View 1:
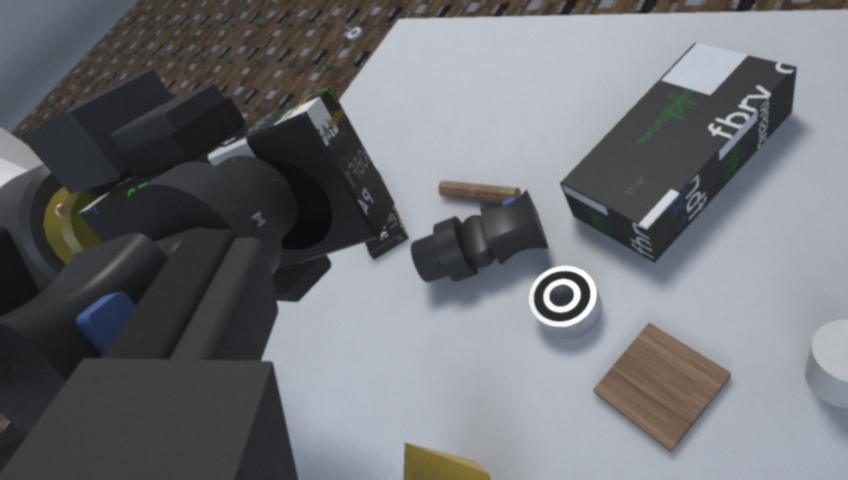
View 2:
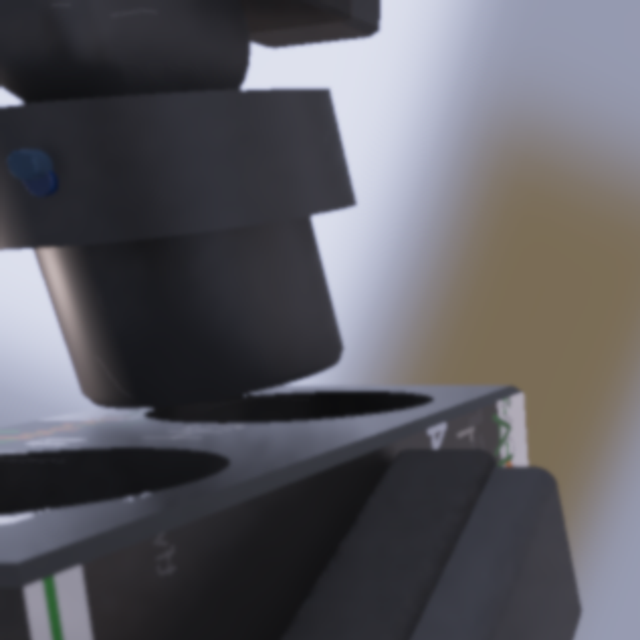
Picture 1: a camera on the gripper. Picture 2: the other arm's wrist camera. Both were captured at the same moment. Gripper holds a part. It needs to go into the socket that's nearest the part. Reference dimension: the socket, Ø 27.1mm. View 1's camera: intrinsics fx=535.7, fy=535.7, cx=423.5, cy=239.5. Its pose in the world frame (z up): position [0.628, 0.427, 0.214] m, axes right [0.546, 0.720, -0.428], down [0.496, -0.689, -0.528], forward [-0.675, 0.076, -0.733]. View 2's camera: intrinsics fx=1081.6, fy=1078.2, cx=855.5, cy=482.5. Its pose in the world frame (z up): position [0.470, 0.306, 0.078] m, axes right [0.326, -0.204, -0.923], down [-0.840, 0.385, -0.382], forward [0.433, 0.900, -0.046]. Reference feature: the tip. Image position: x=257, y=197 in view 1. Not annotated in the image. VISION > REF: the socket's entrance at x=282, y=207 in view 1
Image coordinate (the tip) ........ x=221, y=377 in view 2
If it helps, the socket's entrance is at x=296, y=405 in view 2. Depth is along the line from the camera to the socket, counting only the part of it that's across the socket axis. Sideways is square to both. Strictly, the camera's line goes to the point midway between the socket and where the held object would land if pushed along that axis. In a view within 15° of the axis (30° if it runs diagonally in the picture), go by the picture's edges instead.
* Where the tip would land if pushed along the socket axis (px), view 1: x=262, y=191
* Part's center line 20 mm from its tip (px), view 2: x=163, y=176
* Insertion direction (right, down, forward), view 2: [0.00, 0.98, 0.20]
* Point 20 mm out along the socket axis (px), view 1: x=250, y=250

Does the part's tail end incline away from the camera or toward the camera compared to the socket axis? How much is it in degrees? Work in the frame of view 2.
5° toward

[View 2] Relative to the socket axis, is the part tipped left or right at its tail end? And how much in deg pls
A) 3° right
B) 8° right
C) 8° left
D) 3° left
C

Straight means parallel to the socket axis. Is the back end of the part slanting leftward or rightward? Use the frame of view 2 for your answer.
It slants leftward.
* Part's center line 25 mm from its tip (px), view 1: x=192, y=248
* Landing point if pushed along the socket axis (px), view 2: x=225, y=408

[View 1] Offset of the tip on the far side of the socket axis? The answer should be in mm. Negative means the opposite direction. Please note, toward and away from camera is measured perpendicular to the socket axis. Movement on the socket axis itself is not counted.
-0.3
